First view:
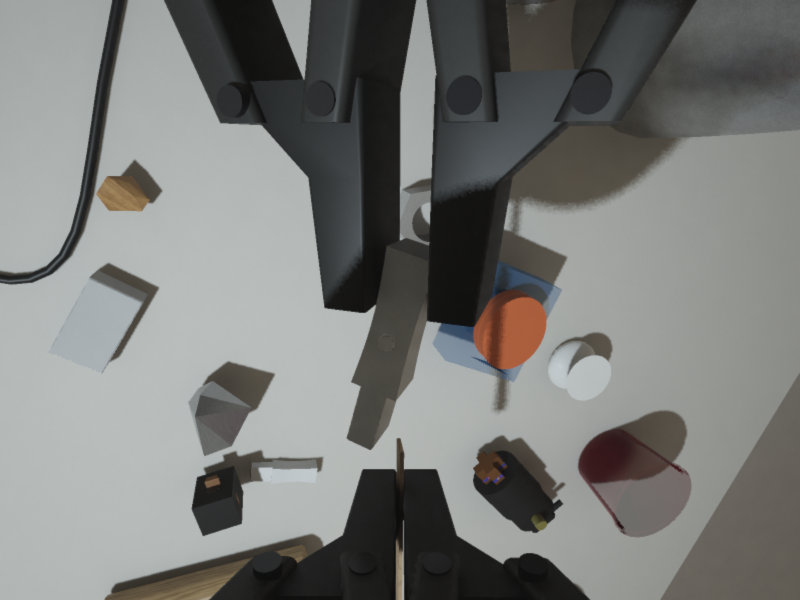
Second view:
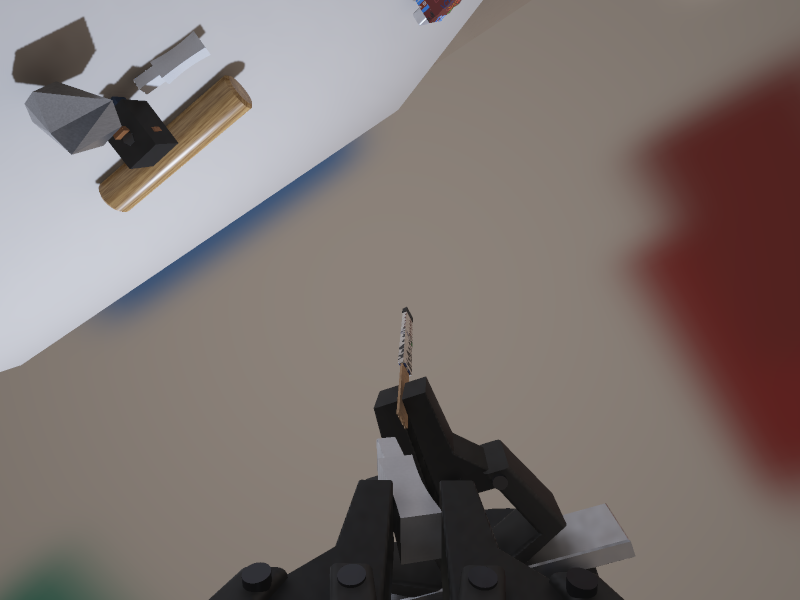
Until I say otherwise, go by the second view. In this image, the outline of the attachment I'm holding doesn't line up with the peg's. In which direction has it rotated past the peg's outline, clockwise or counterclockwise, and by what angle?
Clockwise, 27°.
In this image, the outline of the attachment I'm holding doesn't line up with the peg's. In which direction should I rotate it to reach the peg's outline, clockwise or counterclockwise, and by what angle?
Counterclockwise, 27°.
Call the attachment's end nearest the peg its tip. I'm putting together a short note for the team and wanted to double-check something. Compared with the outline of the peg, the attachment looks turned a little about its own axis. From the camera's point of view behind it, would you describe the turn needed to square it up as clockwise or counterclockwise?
Counterclockwise
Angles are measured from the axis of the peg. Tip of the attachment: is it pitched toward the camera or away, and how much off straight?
Away, 4°
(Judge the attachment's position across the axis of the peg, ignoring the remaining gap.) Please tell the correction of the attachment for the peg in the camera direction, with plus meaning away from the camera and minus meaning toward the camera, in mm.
-7.3 mm
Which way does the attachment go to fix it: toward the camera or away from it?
Toward the camera, 7.3 mm.
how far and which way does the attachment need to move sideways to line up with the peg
3.8 mm right
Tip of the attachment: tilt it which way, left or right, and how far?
14° to the right
